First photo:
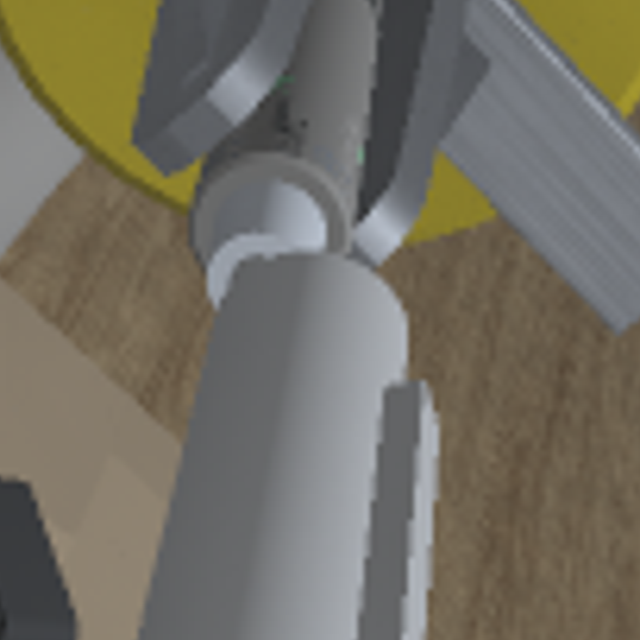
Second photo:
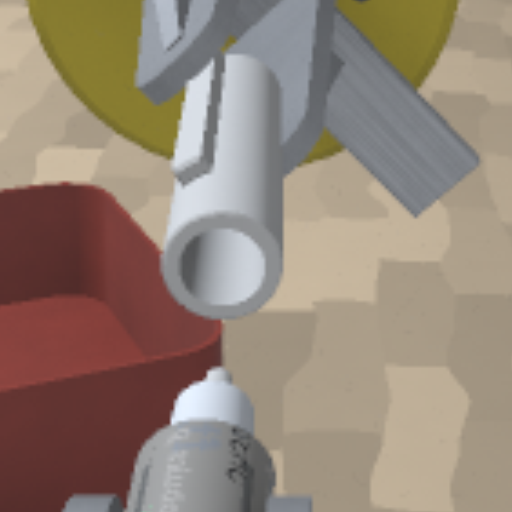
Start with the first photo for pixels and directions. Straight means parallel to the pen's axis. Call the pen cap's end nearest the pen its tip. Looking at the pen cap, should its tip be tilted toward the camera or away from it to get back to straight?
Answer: away
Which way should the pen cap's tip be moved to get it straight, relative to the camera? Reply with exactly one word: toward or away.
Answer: away
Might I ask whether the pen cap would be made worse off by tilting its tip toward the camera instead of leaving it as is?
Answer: Yes
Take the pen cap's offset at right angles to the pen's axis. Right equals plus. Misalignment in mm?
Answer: 4 mm
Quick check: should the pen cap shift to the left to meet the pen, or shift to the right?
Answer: It should shift to the left.
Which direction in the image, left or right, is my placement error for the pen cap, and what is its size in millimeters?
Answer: Right, 4 mm
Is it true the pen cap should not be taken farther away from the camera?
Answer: No
